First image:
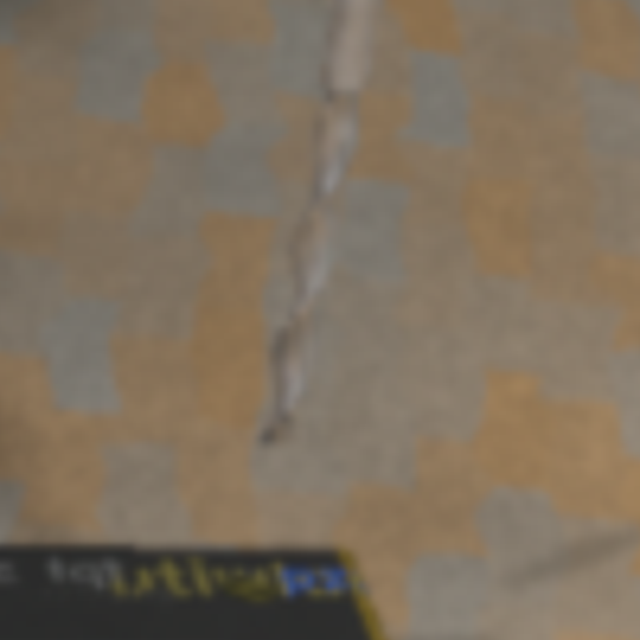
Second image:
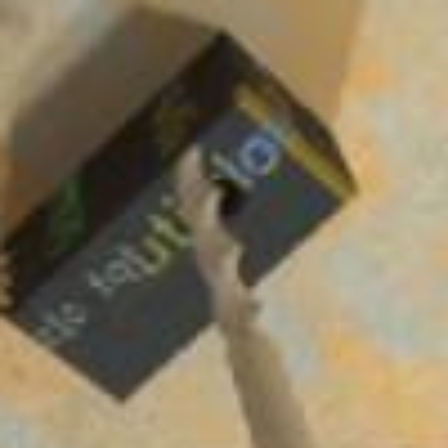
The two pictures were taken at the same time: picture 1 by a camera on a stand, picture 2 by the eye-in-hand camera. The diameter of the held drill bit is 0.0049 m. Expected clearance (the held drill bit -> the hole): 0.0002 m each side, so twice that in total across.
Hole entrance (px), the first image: x=250, y=586
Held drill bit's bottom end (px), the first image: x=278, y=439
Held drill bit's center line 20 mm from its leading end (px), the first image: x=309, y=266
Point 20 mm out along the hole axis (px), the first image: x=274, y=412
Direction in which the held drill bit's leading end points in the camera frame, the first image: [-0.16, 0.83, 0.54]
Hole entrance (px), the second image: x=221, y=198
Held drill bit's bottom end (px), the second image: x=188, y=162
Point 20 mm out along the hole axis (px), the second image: x=243, y=278
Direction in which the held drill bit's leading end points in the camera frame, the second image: [-0.21, -0.46, 0.86]
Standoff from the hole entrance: 10.8 mm
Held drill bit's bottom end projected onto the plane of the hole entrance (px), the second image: x=179, y=123
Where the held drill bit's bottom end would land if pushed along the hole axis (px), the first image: x=266, y=531

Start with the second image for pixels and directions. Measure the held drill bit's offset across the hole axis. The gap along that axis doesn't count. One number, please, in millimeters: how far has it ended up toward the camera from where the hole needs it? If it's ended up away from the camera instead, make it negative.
+11.8 mm

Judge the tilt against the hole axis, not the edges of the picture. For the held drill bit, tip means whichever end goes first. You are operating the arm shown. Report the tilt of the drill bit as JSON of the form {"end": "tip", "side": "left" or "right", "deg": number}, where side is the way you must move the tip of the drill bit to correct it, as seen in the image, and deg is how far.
{"end": "tip", "side": "right", "deg": 3}
